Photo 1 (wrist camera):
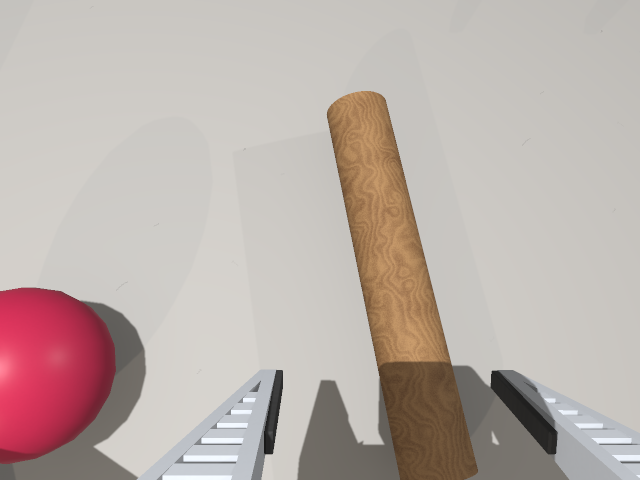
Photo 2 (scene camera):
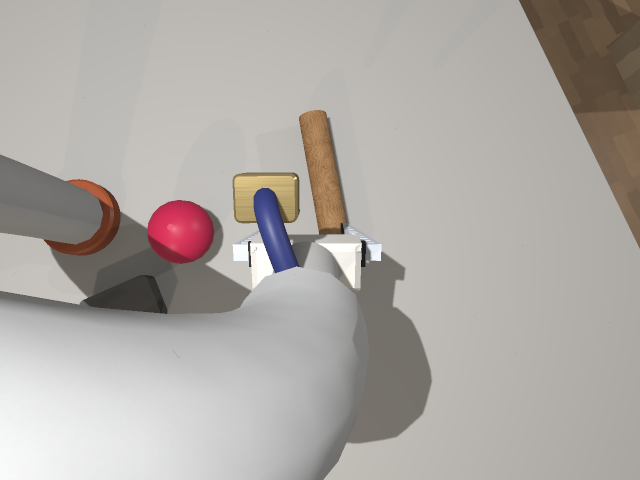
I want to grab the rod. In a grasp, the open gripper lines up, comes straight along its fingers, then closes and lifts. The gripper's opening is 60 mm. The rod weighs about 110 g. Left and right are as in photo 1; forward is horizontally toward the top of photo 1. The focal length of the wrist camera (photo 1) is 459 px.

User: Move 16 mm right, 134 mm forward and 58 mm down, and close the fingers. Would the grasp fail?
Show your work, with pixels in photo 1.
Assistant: Open fingertips: (328, 100) and (448, 101)
Their height above the table: 47 mm
Way in: clear.
Between the pads: nothing. They close 13 mm short of it.
Answer: Yes
